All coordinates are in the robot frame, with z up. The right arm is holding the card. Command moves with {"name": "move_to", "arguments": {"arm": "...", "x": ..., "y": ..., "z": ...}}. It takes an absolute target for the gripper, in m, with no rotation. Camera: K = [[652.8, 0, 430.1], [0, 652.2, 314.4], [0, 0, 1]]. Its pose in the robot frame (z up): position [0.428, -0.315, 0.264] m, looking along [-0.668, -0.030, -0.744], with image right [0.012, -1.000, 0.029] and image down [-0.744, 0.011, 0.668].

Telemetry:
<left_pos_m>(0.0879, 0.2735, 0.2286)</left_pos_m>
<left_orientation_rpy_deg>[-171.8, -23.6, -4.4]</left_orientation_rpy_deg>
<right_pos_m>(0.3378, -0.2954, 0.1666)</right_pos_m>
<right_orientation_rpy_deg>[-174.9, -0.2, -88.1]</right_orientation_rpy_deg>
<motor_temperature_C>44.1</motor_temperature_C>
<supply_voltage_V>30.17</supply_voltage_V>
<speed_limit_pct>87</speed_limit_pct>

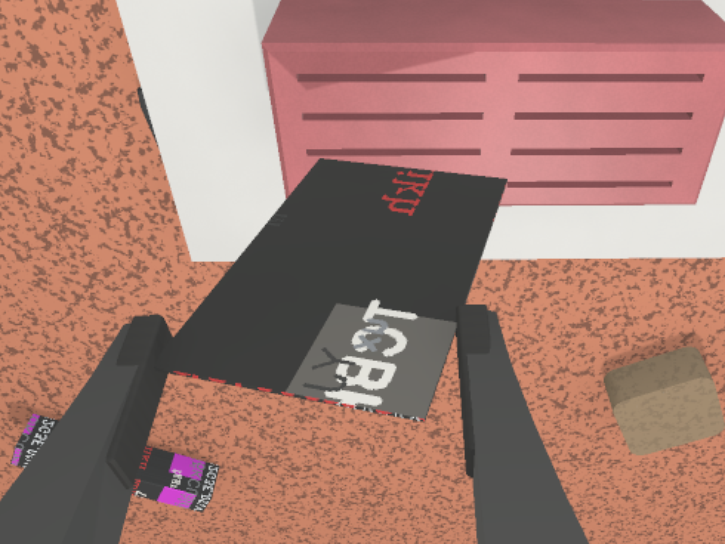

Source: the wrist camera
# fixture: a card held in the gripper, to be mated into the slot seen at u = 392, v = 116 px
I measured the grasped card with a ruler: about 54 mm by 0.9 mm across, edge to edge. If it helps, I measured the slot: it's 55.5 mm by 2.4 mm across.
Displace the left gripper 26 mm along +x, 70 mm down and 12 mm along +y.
{"name": "move_to", "arguments": {"arm": "left", "x": 0.1139, "y": 0.2855, "z": 0.1586}}
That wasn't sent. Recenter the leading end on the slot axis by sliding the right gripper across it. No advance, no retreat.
{"name": "move_to", "arguments": {"arm": "right", "x": 0.3402, "y": -0.2900, "z": 0.1666}}
